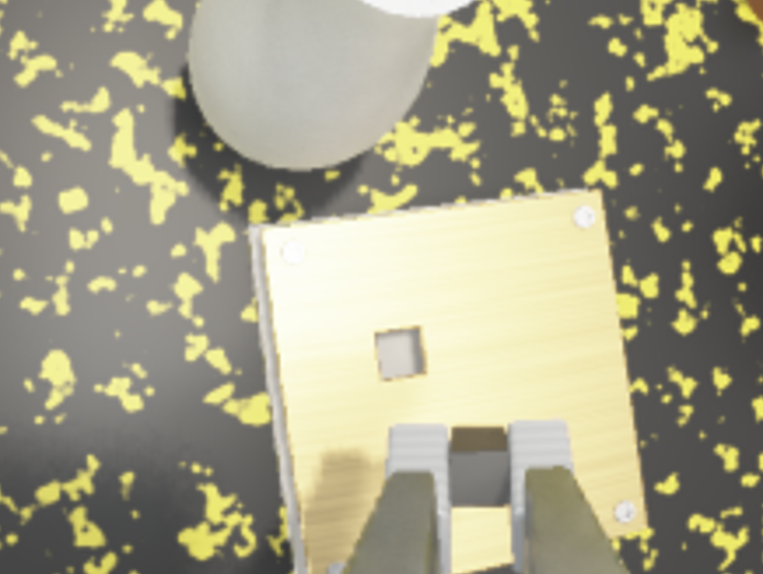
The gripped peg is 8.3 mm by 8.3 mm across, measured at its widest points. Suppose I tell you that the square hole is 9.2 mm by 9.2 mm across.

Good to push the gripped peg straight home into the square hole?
Not yet. Swing the gripped peg's rear end 6° up in the image and 18° away from the camera, pivoting on its leading end. Turn it 6° counterclockwise, as seen from its rear end. Move the gripped peg 14 mm up in the image and 7 mm toward the camera. Then guide it straight in.
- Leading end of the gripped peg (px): (478, 449)
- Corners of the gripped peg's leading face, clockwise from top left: (452, 425), (503, 424), (504, 472), (454, 474)
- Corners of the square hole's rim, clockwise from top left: (375, 333), (420, 327), (426, 373), (382, 379)
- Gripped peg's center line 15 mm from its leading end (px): (479, 464)
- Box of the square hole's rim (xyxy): [375, 327, 426, 379]
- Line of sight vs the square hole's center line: 15°
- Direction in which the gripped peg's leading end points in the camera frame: [0.01, 0.22, 0.98]
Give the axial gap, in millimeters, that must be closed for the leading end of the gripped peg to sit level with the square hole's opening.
Hard to tell from this far: about 29 to 52 mm. A closer look would help.
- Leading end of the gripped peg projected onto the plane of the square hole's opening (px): (417, 428)
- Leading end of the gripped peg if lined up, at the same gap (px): (459, 360)
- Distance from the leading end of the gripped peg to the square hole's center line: 15 mm
